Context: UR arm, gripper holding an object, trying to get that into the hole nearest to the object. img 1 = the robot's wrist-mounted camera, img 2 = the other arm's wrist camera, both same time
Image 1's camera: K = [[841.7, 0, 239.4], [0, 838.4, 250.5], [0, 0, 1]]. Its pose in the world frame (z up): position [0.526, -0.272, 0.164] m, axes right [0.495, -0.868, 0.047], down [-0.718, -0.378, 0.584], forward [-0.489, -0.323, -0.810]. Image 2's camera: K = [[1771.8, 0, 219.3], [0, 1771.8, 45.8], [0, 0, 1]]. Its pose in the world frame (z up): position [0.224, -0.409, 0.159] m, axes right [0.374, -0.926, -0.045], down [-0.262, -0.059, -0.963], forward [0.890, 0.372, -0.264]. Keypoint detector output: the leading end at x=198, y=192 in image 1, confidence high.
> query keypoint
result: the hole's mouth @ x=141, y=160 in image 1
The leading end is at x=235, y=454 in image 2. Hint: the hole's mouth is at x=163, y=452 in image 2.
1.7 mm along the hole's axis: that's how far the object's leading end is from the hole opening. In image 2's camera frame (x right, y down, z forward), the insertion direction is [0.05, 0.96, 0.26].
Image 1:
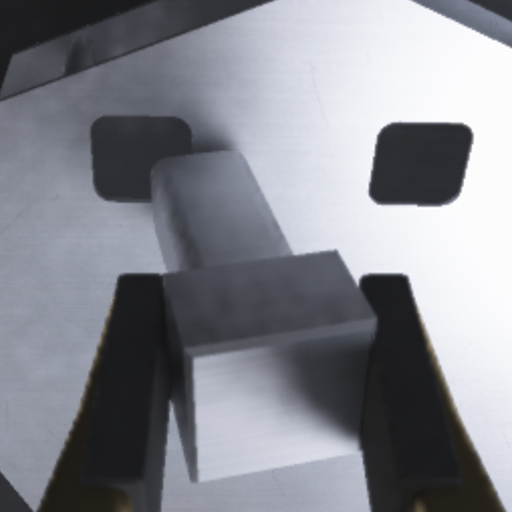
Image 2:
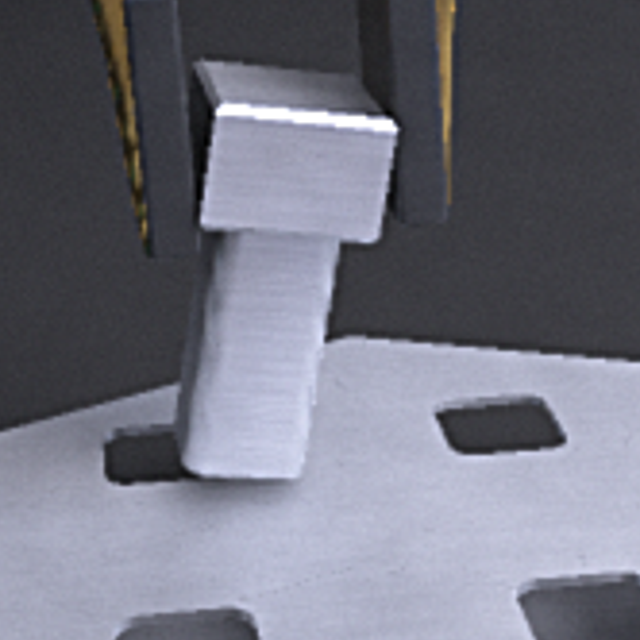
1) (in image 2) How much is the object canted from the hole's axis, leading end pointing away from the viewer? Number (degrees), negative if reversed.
-2
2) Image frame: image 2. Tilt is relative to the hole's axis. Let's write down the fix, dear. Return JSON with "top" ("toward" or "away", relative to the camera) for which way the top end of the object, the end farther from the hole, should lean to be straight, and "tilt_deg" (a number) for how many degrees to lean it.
{"top": "toward", "tilt_deg": 2}
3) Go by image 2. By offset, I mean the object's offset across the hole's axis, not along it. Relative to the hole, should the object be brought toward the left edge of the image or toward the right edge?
It should be brought toward the left edge.
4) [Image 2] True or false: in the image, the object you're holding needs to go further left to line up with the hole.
True
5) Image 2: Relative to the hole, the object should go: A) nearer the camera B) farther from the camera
B
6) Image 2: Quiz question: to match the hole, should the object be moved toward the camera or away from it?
Away from it
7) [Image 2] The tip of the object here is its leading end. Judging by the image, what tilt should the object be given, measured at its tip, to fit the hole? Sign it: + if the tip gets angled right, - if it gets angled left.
11°
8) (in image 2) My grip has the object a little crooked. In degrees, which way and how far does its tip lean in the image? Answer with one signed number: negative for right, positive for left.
11°
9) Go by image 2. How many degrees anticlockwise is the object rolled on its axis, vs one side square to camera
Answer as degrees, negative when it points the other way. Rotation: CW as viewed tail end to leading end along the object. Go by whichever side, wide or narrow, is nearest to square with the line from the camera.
12
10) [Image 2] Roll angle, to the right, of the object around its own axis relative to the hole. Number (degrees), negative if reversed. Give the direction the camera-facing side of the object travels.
3
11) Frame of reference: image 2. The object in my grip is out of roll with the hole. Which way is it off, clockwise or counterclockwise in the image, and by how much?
Counterclockwise, by 3°.
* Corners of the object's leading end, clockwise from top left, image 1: x=154, y=161, x=239, y=151, x=239, y=222, x=159, y=232
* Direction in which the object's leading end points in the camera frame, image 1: [-0.23, -0.56, 0.79]
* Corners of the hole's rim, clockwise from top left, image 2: x=101, y=429, x=217, y=419, x=228, y=476, x=105, y=487
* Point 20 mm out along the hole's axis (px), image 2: x=156, y=334
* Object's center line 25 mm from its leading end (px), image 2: x=259, y=303
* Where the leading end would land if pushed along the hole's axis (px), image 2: x=236, y=464
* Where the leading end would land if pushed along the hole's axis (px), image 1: x=198, y=188
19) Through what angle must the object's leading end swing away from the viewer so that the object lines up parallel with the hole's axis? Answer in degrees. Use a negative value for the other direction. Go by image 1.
-1
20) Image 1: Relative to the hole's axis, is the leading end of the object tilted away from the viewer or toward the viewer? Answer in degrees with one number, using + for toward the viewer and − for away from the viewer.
-1
